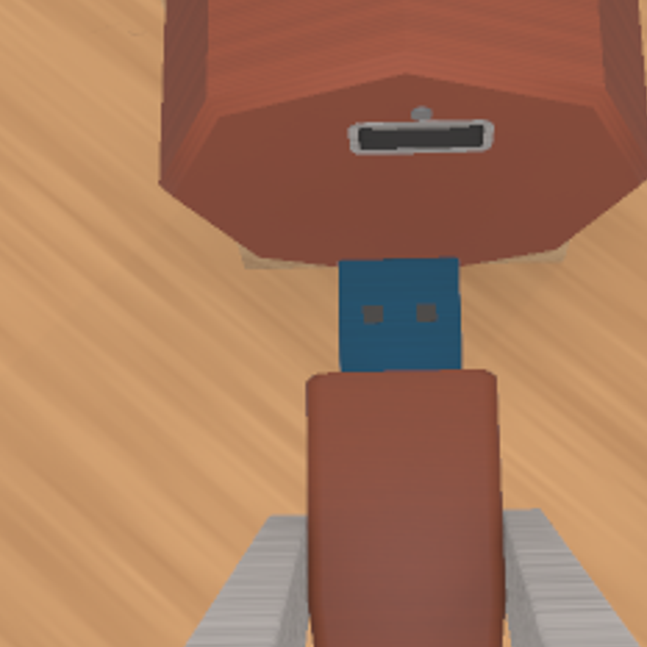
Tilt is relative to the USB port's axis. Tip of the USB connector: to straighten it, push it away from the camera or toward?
Away
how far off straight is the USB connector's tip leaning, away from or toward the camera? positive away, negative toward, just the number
-5°
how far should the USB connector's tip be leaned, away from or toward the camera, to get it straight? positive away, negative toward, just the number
+5°
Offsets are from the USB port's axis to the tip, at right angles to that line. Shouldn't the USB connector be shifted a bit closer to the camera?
Yes
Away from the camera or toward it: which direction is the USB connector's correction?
Toward the camera.
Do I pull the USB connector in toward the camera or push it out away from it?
Pull it in toward the camera, 5.6 mm.
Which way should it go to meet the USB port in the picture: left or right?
Right
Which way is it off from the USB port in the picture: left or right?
Left
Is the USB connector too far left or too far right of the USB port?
left
